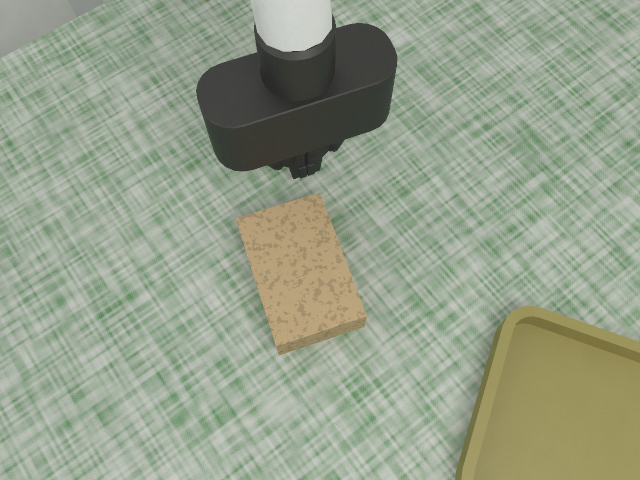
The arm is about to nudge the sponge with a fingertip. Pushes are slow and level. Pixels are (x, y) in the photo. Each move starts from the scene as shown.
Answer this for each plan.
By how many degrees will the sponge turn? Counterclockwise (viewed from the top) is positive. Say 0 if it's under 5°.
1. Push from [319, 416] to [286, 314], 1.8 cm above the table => -8
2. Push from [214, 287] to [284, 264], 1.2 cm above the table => -8
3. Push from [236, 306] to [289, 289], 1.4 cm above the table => 10
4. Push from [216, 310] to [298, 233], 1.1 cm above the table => -40
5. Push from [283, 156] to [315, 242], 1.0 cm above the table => -8
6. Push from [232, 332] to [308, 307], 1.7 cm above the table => 31
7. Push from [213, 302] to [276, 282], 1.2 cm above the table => 0
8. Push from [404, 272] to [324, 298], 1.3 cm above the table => -23
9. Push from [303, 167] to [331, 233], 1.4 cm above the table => -18
